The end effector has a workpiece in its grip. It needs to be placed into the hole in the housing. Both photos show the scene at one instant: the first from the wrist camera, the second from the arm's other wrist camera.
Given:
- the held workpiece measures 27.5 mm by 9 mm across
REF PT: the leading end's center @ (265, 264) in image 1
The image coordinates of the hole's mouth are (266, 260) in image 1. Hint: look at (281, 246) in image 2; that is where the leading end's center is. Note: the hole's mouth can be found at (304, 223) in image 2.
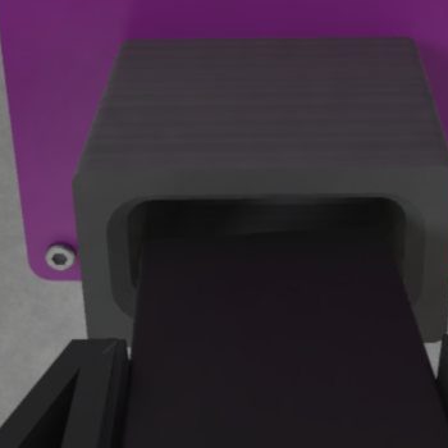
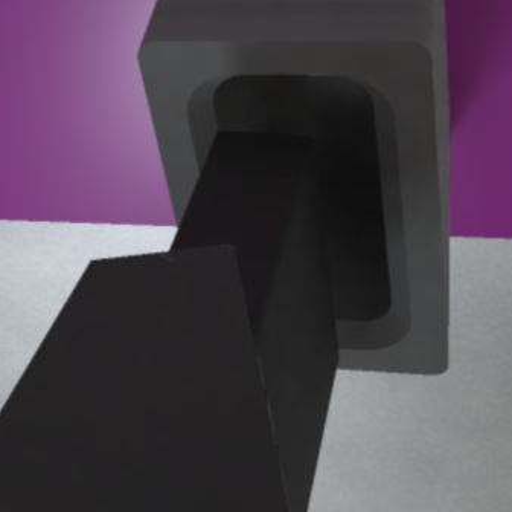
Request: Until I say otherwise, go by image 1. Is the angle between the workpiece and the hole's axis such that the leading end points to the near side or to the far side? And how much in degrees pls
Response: Far side, 4 degrees
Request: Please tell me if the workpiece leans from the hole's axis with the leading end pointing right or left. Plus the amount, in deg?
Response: Left, 4 degrees
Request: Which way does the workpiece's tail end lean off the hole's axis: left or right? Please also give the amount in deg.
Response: Right, 4 degrees
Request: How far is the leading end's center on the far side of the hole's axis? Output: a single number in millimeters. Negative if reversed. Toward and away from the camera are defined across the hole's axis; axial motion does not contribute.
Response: -2
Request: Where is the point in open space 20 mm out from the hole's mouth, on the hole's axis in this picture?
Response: (264, 396)
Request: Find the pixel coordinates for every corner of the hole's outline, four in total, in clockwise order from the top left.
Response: (121, 210), (409, 207), (404, 308), (130, 312)
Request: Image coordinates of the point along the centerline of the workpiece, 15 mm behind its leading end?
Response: (275, 355)
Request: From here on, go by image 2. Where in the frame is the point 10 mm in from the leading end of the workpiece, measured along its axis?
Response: (257, 331)
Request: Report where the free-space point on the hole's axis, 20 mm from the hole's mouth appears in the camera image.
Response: (276, 415)
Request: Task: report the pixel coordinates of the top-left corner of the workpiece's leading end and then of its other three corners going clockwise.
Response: (223, 131), (311, 137), (334, 351), (256, 342)
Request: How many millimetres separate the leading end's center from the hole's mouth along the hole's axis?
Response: 3 mm
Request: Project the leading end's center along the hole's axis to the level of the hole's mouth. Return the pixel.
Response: (285, 223)
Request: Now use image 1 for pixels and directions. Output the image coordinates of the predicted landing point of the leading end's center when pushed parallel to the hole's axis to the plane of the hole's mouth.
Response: (265, 247)
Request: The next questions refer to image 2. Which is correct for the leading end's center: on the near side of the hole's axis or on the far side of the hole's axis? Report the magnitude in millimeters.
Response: Far side, 1 mm
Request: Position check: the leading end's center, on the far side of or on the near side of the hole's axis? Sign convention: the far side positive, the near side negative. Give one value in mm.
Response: 1
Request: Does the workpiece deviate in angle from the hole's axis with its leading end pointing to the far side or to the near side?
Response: Far side
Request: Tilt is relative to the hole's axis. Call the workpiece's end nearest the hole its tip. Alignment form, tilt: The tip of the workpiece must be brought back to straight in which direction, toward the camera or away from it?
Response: The tip must be brought back 4° toward the camera.
